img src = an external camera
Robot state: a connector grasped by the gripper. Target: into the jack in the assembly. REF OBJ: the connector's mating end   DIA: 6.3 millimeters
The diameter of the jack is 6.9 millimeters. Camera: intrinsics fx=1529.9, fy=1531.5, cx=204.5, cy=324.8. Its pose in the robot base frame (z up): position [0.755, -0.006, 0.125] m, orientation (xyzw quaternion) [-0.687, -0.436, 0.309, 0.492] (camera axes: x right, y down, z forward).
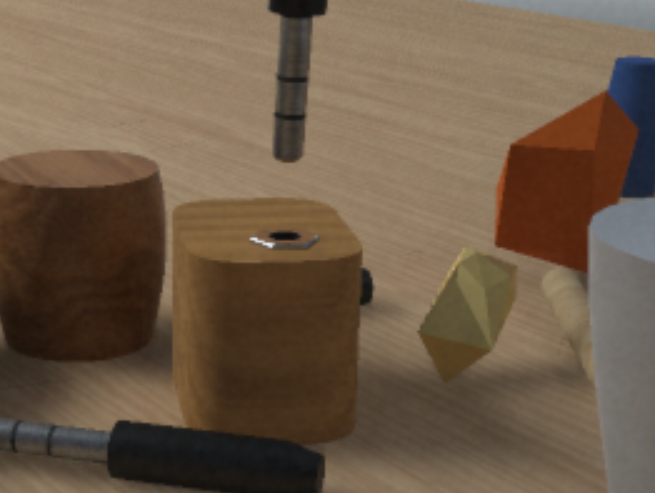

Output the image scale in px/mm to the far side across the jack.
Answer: 1.3
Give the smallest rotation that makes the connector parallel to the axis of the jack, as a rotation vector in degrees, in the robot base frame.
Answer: [0, -5, 0]
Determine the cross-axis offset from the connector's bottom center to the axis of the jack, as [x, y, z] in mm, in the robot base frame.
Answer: [0.0, -0.1, 0.0]
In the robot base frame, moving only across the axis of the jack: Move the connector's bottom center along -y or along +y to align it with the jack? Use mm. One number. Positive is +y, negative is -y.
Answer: 0
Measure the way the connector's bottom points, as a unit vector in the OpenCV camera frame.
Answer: [-0.04, 0.92, 0.40]
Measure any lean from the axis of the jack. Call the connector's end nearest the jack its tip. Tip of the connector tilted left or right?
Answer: Left
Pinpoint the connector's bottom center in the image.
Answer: (287, 159)
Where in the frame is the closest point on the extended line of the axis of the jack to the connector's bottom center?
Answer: (286, 159)
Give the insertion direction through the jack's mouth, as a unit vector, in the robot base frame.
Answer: [0.00, 0.00, -1.00]
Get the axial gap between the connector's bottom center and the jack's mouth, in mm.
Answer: 16
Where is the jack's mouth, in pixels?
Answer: (285, 236)
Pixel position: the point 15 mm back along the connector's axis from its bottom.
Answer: (292, 86)
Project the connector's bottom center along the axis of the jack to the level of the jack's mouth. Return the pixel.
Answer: (285, 236)
